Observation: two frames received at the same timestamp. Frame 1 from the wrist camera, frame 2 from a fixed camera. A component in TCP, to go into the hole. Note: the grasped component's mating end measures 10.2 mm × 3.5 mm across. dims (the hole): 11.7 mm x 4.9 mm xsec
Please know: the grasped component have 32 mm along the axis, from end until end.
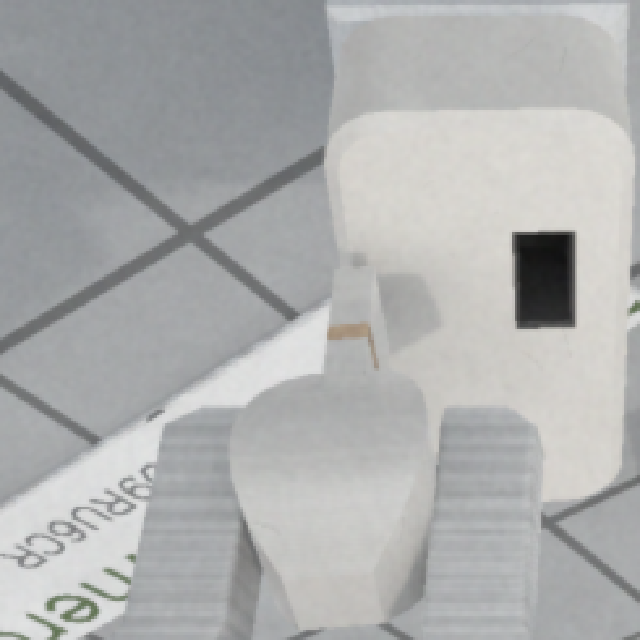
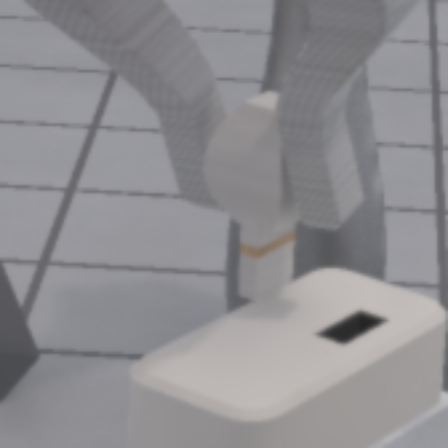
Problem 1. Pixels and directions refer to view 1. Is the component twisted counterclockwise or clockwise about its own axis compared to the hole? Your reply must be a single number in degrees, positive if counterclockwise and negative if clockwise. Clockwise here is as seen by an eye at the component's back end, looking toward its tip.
2
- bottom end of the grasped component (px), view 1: x=363, y=305
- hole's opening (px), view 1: x=544, y=281
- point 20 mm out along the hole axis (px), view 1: x=552, y=444
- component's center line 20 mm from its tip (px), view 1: x=347, y=476
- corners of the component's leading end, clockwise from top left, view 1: x=336, y=268, x=373, y=266, x=388, y=340, x=353, y=343
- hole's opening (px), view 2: x=352, y=327
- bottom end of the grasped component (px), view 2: x=265, y=288
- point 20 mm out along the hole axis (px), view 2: x=359, y=209
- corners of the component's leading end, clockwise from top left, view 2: x=239, y=295, x=274, y=276, x=290, y=282, x=256, y=301
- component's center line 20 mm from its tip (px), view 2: x=270, y=172
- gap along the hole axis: 1.7 mm
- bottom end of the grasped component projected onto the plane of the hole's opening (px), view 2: x=264, y=298
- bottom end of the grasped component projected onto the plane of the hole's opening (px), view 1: x=364, y=292
